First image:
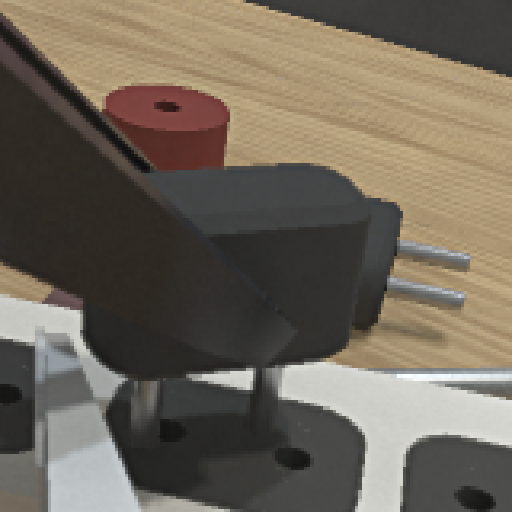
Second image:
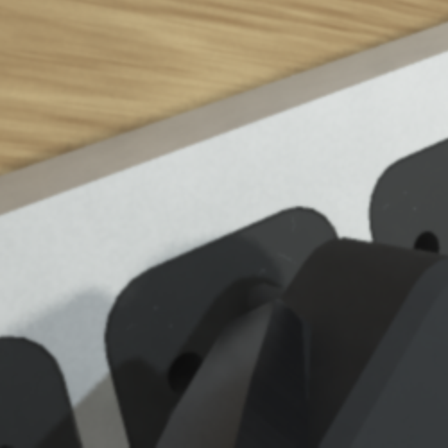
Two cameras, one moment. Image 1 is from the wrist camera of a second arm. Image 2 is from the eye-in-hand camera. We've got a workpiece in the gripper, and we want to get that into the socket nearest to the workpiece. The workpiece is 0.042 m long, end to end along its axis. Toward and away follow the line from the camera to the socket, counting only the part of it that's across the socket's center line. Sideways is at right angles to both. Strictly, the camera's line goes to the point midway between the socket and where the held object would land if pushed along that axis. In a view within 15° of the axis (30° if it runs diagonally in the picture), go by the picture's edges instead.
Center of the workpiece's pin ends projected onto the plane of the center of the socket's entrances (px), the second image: (219, 356)
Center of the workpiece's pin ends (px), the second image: (219, 357)
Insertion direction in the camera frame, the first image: [-0.06, 0.91, 0.40]
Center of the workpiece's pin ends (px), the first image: (201, 437)
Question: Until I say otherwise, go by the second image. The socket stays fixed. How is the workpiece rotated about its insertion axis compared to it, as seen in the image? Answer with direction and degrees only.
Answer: counterclockwise 33 degrees
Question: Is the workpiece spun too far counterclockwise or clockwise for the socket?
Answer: Counterclockwise
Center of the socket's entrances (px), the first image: (229, 444)
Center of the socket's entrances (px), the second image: (244, 343)
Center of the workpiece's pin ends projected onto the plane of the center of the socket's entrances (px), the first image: (201, 438)
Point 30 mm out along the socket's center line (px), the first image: (255, 268)
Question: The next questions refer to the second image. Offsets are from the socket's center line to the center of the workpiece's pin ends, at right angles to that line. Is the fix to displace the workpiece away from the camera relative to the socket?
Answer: Yes
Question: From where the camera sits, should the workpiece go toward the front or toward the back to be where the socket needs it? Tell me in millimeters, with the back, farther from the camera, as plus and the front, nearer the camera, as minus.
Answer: +3 mm
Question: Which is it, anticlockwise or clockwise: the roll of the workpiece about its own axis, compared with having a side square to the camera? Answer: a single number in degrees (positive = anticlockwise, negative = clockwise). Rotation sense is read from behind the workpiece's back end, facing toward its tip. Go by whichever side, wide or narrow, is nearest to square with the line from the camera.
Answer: -16
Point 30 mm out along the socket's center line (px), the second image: (379, 388)
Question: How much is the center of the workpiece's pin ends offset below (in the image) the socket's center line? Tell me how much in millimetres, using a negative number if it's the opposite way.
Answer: +3
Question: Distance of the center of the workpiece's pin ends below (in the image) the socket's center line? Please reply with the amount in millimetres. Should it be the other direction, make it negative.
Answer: +3
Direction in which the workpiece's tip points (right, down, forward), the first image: [-0.06, 0.91, 0.40]
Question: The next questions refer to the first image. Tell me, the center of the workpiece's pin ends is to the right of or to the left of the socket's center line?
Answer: Left
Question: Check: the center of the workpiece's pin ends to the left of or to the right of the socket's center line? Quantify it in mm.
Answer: Left, 4 mm
